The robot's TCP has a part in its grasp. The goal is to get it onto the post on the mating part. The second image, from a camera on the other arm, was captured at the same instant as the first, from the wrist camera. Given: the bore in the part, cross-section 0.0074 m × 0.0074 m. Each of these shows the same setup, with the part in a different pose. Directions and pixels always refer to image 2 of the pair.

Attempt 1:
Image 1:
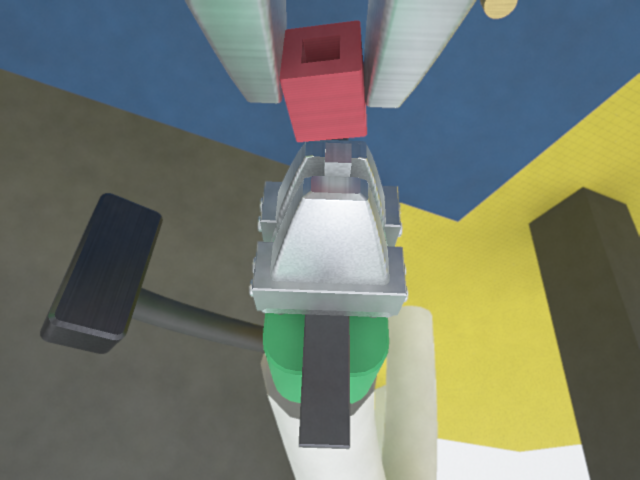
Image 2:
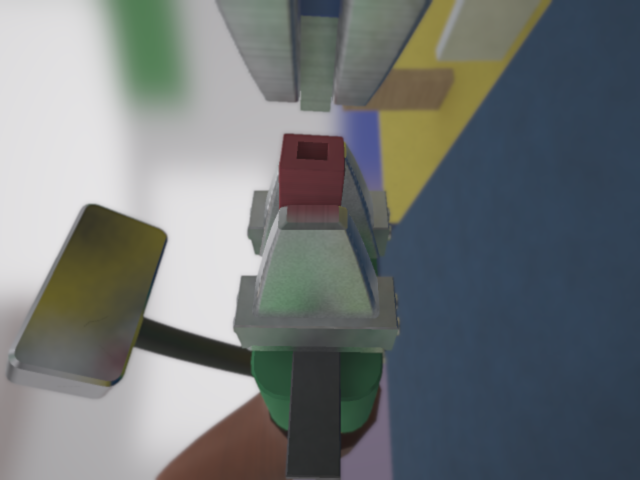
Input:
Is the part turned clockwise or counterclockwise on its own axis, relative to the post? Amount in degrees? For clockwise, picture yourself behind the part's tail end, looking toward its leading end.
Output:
0.0 degrees

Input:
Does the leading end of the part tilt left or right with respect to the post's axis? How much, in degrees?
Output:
Right, 0.4 degrees

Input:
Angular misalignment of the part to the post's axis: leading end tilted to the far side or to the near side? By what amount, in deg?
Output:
Far side, 9.9 degrees

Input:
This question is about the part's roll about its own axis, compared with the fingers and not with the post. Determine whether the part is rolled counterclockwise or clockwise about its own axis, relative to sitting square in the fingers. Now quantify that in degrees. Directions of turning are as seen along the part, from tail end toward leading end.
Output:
0.0 degrees
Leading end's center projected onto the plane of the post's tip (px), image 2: (314, 108)

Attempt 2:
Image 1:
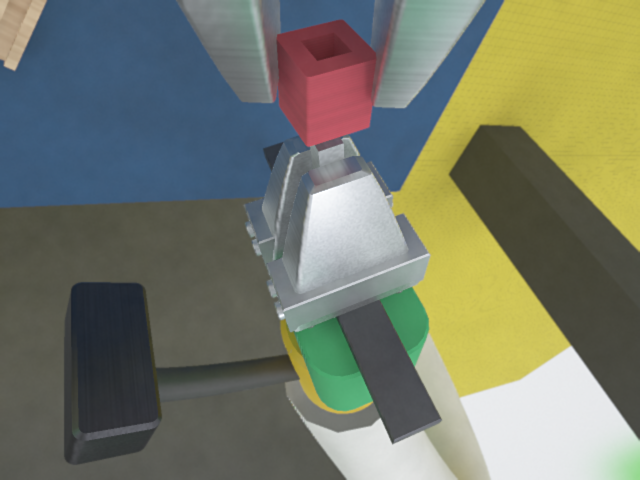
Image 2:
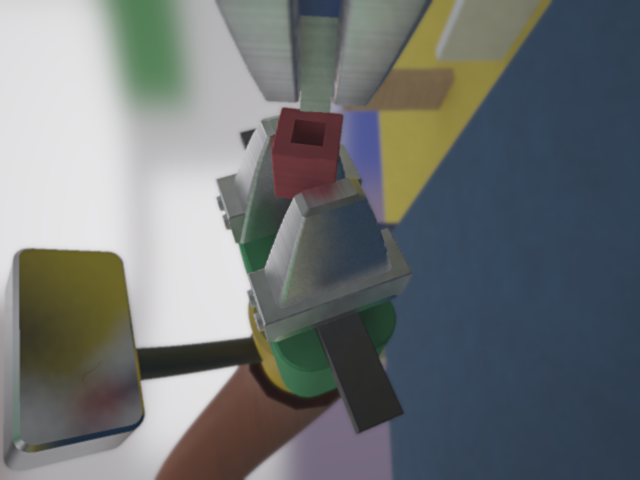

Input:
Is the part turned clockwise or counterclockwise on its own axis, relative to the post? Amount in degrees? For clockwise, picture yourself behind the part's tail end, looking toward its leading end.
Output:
Counterclockwise, 5.2 degrees

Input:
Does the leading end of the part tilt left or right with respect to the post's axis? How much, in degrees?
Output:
Left, 0.2 degrees

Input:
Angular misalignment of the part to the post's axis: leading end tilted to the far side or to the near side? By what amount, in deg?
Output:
Near side, 5.6 degrees

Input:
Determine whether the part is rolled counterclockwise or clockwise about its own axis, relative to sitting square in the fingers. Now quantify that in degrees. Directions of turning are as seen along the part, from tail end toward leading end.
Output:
Counterclockwise, 28.0 degrees
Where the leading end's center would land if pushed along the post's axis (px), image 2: (309, 103)

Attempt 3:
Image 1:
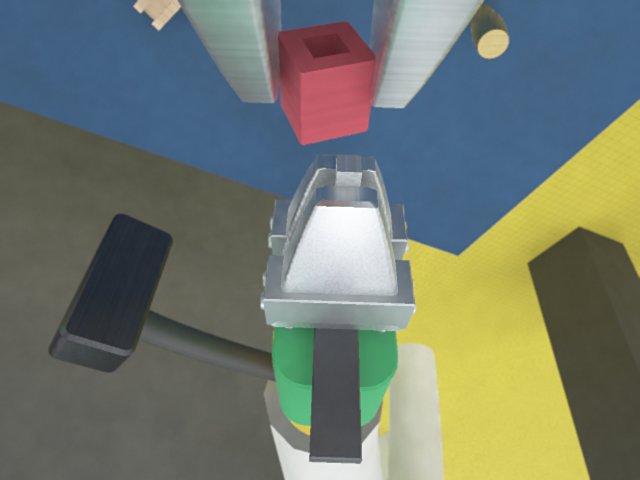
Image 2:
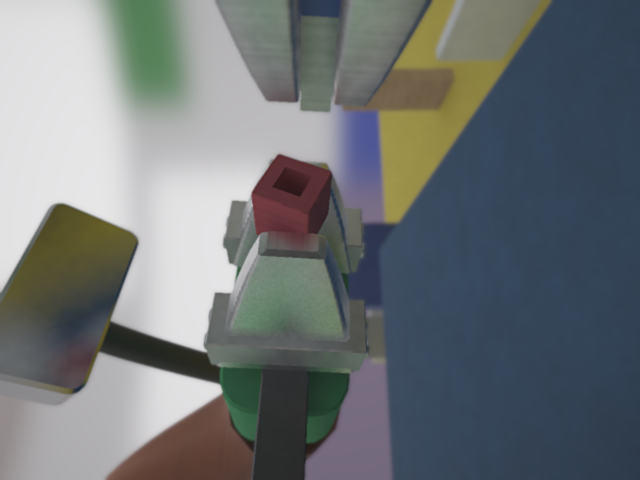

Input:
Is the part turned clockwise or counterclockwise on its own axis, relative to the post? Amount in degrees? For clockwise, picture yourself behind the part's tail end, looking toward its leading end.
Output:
Counterclockwise, 21.6 degrees

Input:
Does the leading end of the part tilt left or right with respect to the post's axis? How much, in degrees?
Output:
0.0 degrees

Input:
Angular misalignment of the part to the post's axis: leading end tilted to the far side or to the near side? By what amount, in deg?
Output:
0.0 degrees

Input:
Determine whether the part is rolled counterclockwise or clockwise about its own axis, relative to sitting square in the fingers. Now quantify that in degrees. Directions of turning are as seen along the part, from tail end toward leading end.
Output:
Counterclockwise, 21.6 degrees
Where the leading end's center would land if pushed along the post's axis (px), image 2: (291, 123)

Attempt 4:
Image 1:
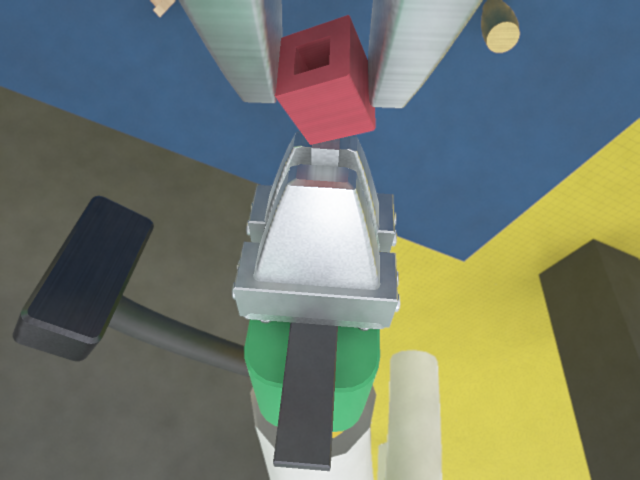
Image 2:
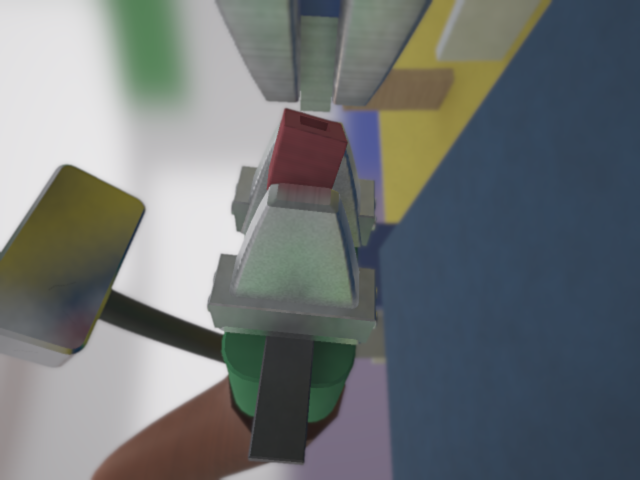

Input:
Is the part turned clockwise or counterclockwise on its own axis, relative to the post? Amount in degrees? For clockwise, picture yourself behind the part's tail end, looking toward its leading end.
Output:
Clockwise, 0.8 degrees

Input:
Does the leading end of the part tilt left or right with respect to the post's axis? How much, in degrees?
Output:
Right, 13.9 degrees

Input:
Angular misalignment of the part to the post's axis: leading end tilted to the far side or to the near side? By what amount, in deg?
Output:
Far side, 24.4 degrees

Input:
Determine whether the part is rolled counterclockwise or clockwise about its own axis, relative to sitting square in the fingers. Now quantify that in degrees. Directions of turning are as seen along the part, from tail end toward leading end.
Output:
Clockwise, 0.4 degrees
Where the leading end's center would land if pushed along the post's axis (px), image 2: (316, 93)
